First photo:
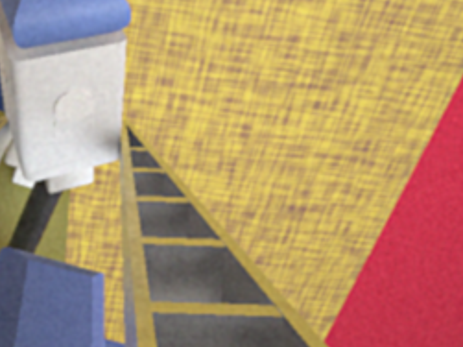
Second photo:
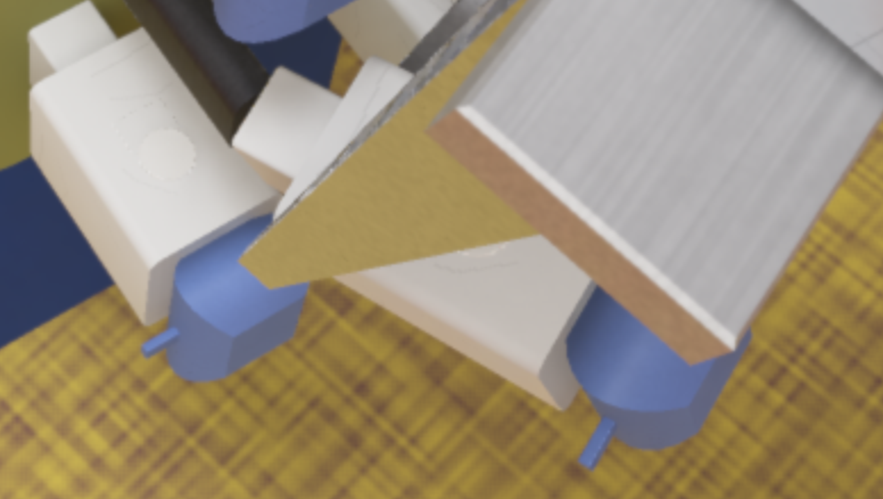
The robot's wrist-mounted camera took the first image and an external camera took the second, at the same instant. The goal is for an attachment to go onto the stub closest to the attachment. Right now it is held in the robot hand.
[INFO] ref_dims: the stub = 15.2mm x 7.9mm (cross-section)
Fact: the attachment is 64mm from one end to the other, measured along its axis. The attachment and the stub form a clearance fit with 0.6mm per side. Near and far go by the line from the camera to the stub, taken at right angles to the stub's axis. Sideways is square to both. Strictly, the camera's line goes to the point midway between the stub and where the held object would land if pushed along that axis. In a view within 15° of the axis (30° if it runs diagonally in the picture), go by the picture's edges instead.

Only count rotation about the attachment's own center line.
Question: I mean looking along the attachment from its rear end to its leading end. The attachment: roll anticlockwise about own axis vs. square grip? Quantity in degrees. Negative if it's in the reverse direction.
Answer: 20.8
